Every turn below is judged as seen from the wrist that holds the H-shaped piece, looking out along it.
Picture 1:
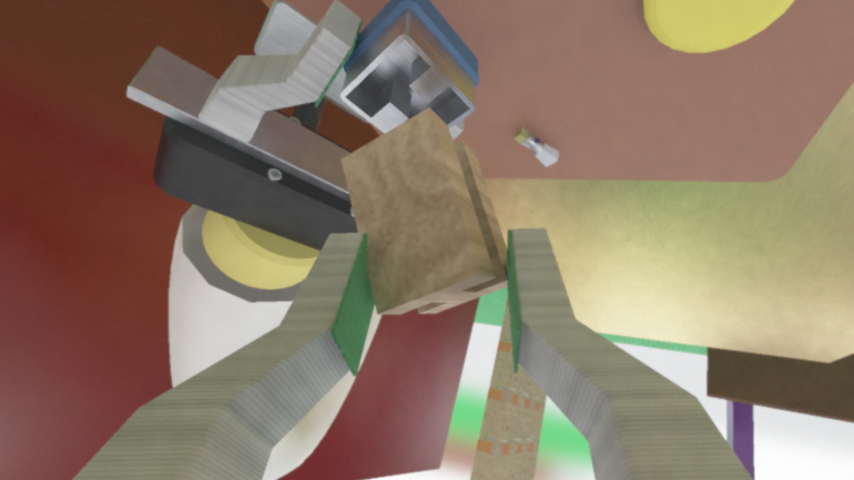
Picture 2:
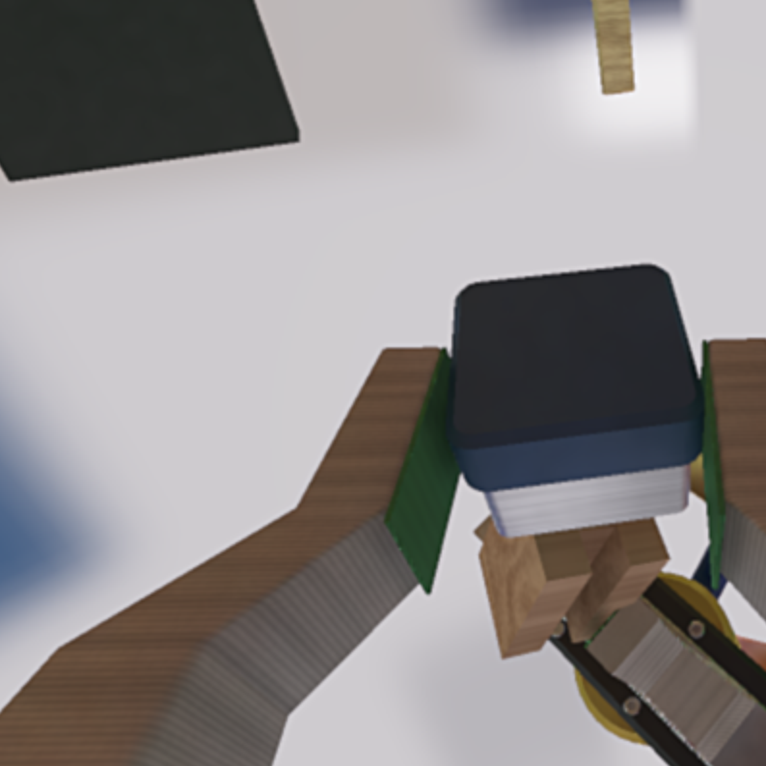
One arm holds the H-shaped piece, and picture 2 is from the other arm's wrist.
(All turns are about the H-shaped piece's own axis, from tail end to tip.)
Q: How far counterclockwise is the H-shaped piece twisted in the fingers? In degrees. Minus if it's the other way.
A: 22
